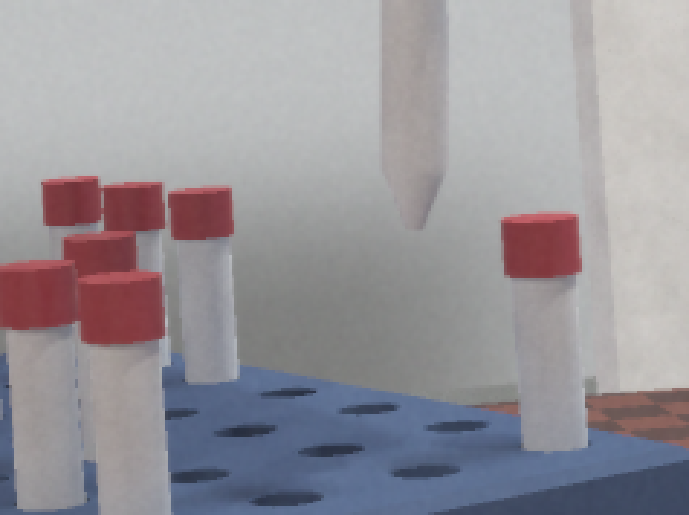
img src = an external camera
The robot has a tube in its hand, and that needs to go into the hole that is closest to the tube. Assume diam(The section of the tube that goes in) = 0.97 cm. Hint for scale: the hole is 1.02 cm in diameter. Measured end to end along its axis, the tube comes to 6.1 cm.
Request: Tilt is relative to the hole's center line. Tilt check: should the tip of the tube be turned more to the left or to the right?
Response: right

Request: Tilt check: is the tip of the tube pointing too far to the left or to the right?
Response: left

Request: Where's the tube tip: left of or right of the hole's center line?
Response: right

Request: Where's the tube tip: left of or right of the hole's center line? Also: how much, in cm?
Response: right, 0.1 cm

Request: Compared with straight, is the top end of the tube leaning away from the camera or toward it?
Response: Away

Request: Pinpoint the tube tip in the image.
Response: [414, 229]

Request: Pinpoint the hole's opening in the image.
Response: [424, 470]

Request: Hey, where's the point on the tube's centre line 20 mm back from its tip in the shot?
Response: [414, 90]

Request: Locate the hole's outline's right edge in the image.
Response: [460, 468]

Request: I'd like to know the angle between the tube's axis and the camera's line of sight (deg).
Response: 89°

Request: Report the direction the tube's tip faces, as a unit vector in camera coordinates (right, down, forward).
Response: [-0.01, 1.00, -0.09]

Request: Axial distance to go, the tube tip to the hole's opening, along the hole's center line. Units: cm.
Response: 3.5 cm

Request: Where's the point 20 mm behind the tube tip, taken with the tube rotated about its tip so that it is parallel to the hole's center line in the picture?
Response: [404, 90]

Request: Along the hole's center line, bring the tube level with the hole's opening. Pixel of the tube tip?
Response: [431, 471]
